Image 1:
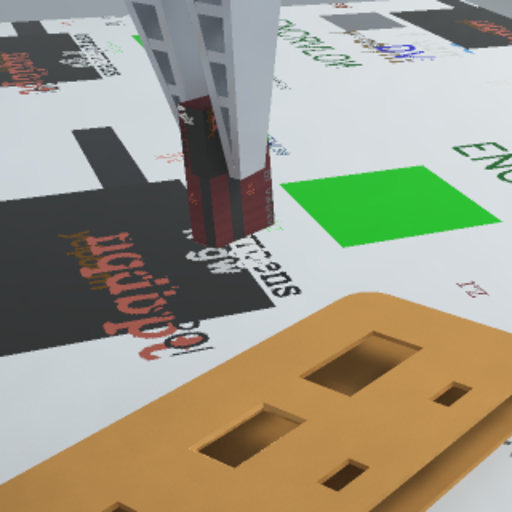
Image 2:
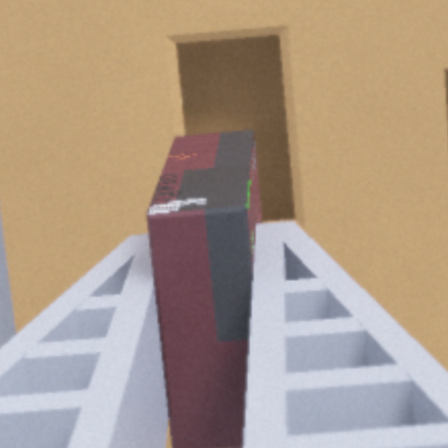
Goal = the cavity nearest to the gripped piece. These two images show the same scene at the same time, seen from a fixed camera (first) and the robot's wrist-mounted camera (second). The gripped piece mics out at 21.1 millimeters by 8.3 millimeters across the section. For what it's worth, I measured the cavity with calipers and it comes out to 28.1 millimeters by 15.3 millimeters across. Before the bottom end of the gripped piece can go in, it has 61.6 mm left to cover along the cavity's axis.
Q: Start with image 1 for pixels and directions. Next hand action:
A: It's lined up and straight, so push it straight in.
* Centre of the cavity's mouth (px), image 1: (249, 433)
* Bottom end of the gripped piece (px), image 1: (234, 233)
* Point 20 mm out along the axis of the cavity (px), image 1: (243, 374)
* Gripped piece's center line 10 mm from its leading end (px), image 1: (231, 196)
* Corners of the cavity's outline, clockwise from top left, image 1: (194, 447), (263, 405), (301, 420), (233, 465)
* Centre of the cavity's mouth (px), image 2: (236, 134)
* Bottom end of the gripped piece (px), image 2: (224, 229)
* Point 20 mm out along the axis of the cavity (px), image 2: (231, 161)
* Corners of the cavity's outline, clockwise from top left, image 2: (174, 44), (279, 35), (295, 222), (194, 230)
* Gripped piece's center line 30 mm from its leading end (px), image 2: (211, 315)
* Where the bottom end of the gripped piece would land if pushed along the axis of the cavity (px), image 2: (240, 125)
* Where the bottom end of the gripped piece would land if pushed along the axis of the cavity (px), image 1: (254, 433)
